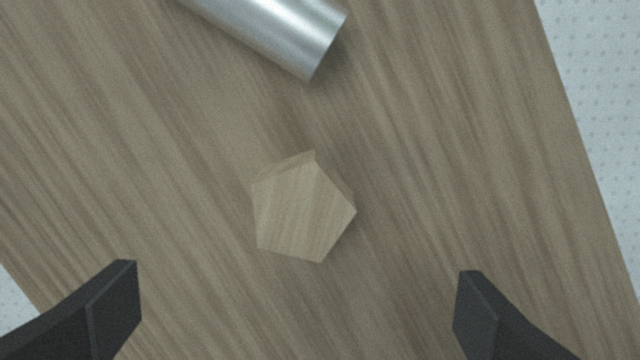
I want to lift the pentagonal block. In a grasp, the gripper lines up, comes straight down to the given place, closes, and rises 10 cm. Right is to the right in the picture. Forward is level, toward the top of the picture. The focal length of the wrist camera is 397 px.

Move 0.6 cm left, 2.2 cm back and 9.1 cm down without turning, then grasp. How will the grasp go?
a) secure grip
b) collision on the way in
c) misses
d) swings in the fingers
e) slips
a

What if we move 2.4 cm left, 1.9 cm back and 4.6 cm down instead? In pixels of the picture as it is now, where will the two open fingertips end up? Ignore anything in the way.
(136, 273) and (353, 280)

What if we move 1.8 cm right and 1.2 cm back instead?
(207, 329) and (513, 339)

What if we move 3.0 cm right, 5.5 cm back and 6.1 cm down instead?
(277, 327) and (466, 333)
